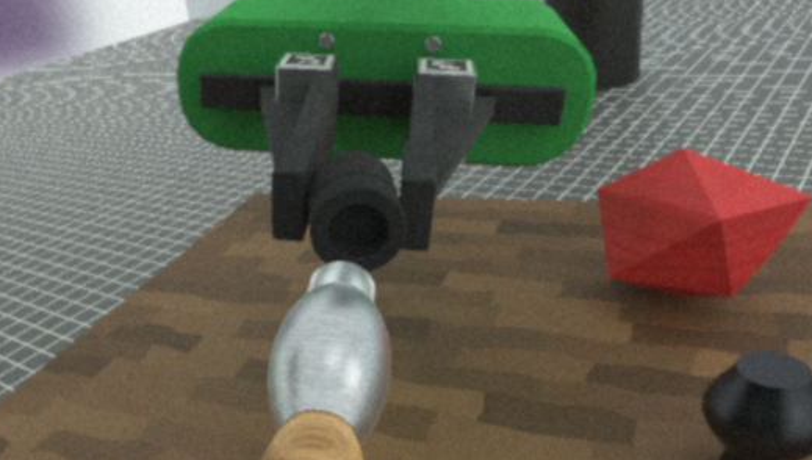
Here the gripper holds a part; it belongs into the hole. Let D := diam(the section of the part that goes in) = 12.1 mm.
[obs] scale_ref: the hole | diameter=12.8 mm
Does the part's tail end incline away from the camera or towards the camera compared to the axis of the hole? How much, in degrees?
Away, 0.6°

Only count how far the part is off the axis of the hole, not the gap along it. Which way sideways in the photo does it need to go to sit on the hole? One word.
right

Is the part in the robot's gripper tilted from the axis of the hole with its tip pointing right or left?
Right

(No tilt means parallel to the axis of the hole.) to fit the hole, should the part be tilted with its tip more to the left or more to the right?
left

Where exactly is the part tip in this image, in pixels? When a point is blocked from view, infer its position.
(342, 288)

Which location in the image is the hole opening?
(358, 232)

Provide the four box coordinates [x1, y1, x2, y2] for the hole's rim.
[327, 204, 388, 258]

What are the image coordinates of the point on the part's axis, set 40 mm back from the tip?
(318, 442)

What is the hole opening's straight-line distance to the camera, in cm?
15.5 cm

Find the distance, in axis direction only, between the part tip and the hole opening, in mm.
23 mm

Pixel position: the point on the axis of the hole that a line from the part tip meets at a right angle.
(367, 286)

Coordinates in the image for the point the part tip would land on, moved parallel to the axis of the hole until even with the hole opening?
(335, 233)
